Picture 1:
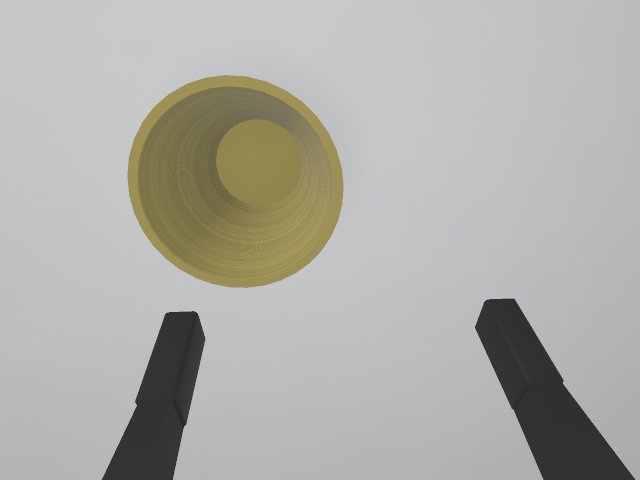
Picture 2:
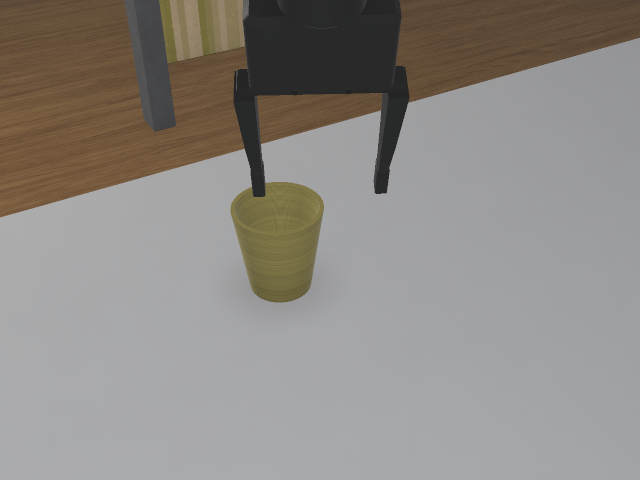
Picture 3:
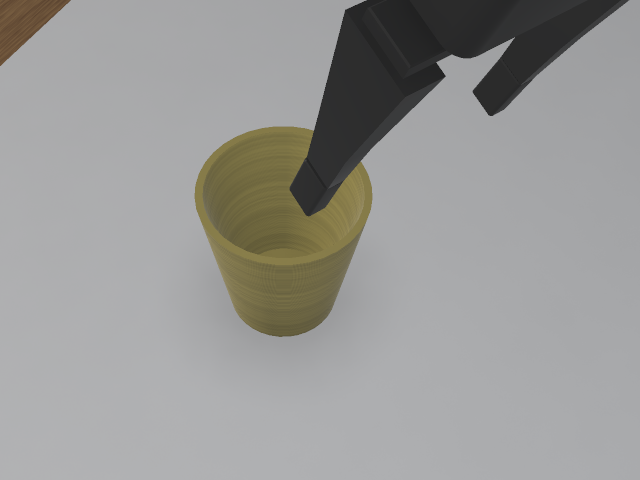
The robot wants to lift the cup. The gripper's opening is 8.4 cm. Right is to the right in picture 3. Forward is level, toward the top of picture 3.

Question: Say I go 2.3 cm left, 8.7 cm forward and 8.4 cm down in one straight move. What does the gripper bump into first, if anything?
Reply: The cup
